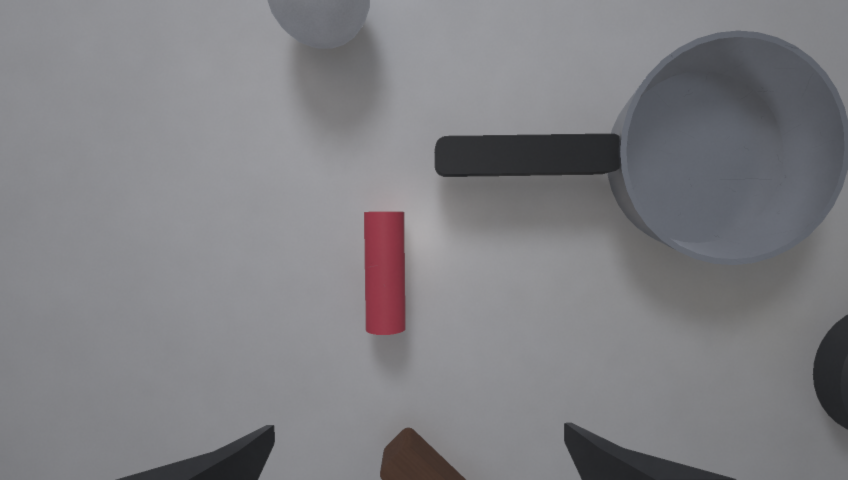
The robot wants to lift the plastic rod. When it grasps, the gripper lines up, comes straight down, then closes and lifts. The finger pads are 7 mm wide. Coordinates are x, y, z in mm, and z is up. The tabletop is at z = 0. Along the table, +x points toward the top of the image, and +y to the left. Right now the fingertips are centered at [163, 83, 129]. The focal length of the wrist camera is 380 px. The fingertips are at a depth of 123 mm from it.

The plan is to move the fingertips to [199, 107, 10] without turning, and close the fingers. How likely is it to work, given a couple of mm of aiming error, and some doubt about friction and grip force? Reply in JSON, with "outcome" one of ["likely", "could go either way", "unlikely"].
{"outcome": "likely"}

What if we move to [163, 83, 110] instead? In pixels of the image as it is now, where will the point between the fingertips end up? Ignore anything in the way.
[419, 404]

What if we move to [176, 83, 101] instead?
[419, 360]
